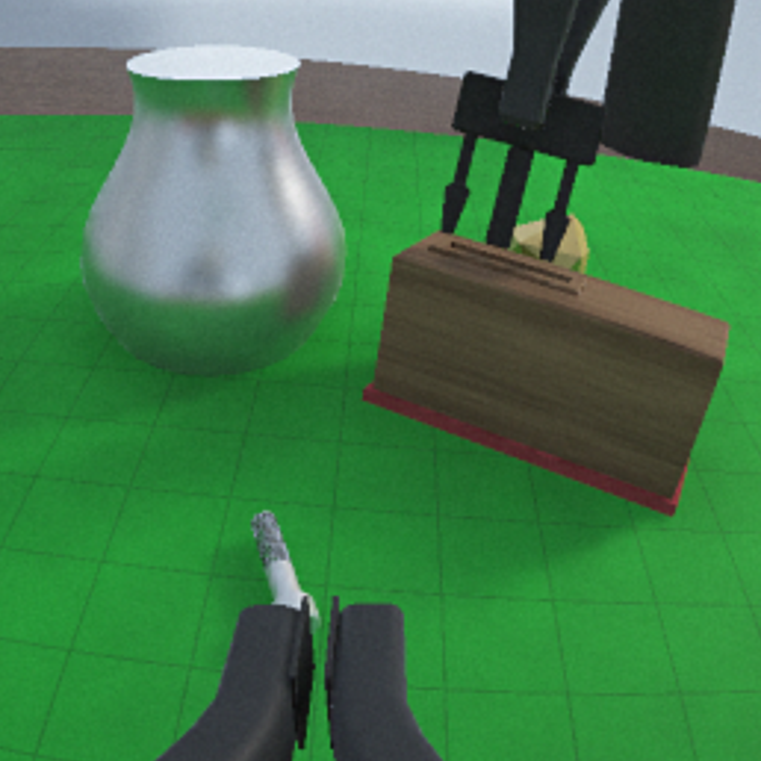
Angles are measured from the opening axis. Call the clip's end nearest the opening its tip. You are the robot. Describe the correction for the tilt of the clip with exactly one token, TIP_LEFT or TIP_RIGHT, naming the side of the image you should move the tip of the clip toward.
TIP_RIGHT
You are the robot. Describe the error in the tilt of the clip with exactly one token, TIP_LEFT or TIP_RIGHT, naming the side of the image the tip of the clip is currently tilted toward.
TIP_LEFT
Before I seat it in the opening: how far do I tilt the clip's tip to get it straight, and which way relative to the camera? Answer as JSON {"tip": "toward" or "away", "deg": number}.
{"tip": "away", "deg": 10}
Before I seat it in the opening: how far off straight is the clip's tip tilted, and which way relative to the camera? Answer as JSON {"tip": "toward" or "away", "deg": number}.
{"tip": "toward", "deg": 10}
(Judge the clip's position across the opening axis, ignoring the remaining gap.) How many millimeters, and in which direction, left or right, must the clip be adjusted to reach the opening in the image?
4 mm, right
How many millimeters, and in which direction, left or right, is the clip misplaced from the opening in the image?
4 mm, left
